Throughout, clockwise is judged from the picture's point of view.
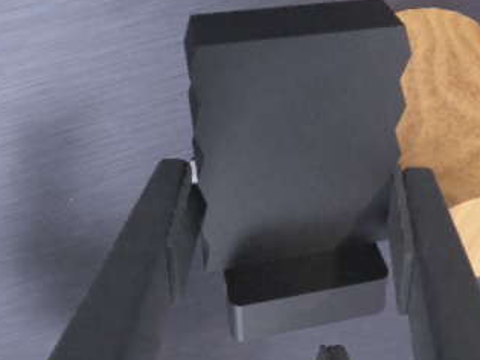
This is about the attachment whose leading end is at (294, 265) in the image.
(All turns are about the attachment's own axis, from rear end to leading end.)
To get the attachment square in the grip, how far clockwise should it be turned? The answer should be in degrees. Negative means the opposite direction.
15.6
